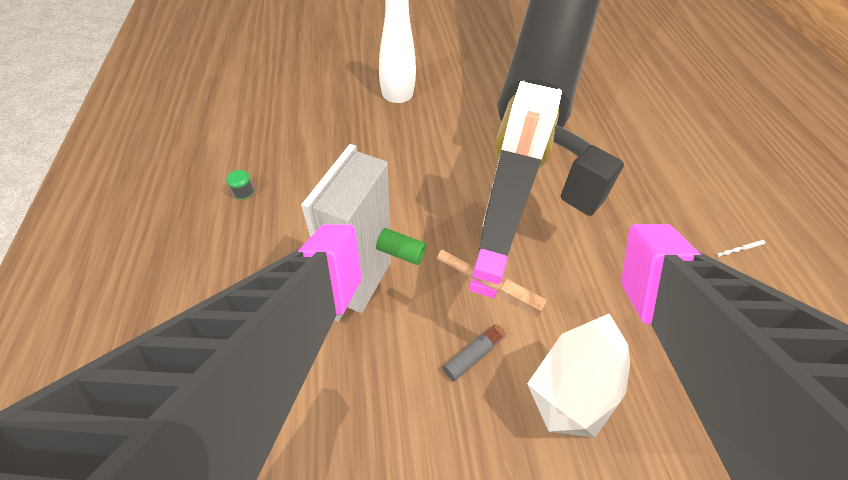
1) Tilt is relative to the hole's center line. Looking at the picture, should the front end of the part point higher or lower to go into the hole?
lower
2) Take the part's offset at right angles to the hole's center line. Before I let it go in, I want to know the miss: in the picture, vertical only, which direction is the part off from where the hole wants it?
Up
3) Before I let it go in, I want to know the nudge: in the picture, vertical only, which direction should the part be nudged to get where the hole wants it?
Down
